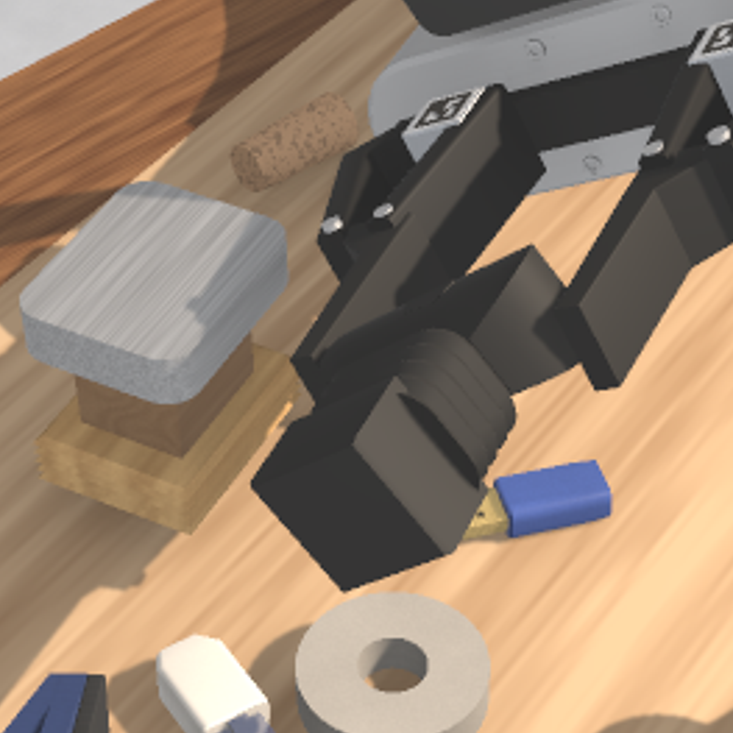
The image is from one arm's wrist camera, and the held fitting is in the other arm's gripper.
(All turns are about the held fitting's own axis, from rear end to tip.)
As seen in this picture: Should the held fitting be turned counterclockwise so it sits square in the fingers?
no

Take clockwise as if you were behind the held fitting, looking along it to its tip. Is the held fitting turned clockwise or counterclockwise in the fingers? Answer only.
clockwise

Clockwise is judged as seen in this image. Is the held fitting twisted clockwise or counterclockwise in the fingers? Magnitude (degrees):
counterclockwise, 12.1 deg
